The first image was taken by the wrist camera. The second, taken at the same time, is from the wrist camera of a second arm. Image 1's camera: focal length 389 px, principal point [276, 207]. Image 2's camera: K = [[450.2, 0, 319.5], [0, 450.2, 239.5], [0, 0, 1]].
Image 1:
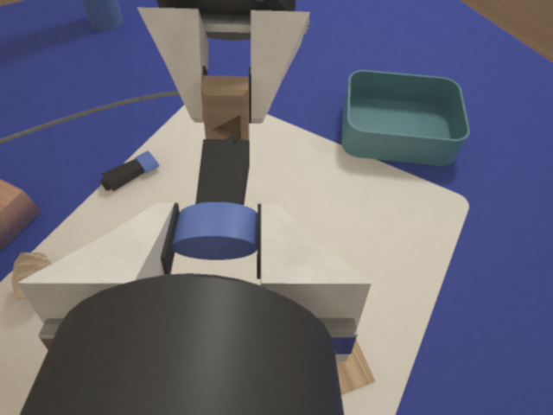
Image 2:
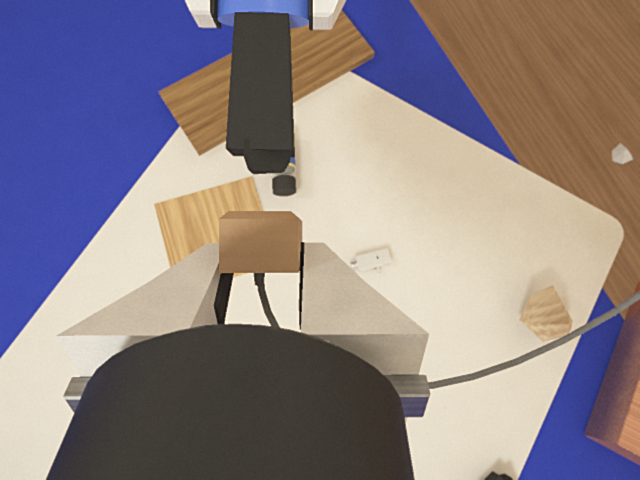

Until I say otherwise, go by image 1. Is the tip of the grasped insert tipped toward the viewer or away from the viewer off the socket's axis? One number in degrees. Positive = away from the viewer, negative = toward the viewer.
-1
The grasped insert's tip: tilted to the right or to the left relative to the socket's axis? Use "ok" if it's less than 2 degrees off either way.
ok
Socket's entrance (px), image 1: [231, 130]
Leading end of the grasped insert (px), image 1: [227, 145]
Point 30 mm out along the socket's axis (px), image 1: [227, 163]
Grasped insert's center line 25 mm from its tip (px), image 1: [223, 176]
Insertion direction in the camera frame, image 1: [-0.04, -0.65, 0.76]
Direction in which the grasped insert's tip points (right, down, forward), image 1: [-0.02, -0.66, 0.75]
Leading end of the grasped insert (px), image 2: [261, 172]
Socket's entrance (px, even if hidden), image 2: [258, 213]
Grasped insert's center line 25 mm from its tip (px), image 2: [262, 95]
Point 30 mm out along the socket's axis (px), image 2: [258, 120]
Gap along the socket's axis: 13 mm
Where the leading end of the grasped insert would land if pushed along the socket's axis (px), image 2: [261, 213]
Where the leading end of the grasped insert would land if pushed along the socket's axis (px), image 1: [229, 131]
